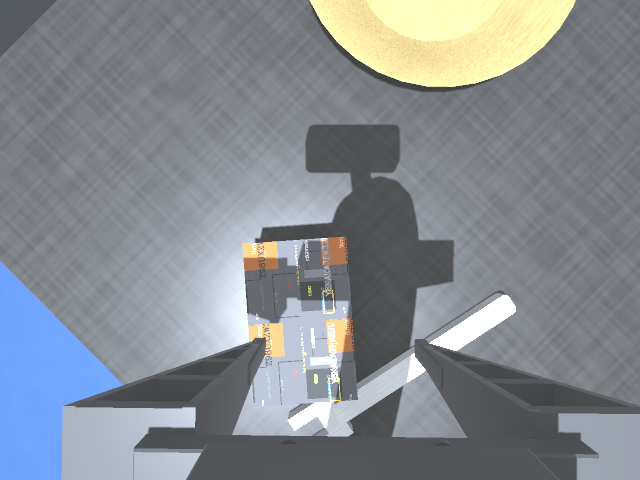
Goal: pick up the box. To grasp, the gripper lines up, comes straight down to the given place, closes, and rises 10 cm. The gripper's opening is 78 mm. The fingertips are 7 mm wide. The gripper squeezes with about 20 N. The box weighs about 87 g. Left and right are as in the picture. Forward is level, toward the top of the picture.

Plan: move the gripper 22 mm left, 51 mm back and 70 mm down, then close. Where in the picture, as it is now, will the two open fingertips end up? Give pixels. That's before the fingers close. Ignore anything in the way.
(254, 380) and (356, 382)

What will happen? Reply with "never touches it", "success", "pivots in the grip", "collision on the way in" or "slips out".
success
